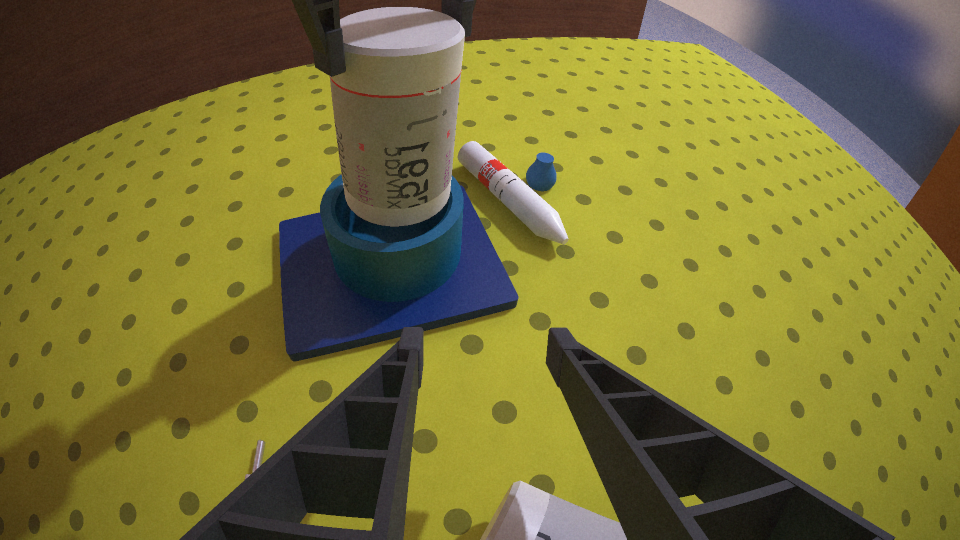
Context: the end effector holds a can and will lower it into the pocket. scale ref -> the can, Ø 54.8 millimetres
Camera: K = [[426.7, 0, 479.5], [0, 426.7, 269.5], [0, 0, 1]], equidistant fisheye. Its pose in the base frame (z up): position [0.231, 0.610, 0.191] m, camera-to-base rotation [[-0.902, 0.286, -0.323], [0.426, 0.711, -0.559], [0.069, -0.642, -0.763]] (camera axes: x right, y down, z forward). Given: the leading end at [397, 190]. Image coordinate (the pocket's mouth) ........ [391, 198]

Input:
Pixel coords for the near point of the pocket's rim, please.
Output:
[394, 239]
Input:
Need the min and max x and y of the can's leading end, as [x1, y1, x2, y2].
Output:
[349, 161, 445, 225]
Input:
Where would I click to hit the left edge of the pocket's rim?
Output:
[334, 204]
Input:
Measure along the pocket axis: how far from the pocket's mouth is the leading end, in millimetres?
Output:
2.9 mm
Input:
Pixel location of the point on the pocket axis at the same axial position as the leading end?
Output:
[390, 194]
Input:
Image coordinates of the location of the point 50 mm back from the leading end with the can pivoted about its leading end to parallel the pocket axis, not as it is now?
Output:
[391, 105]
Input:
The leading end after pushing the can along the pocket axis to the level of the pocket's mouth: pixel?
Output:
[397, 195]
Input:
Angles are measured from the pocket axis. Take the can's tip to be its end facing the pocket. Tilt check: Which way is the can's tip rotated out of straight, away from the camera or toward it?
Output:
The tip is rotated 2.7° away from the camera.
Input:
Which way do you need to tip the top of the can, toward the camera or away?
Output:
away
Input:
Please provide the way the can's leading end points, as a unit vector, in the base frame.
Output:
[0.02, -0.05, -1.00]
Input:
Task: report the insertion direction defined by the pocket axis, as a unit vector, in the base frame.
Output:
[0.00, 0.00, -1.00]
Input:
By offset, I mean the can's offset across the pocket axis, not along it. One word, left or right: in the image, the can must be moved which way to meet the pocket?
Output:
left
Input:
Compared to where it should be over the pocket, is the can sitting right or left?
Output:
right
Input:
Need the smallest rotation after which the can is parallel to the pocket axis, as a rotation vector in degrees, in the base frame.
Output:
[3, 1, 0]
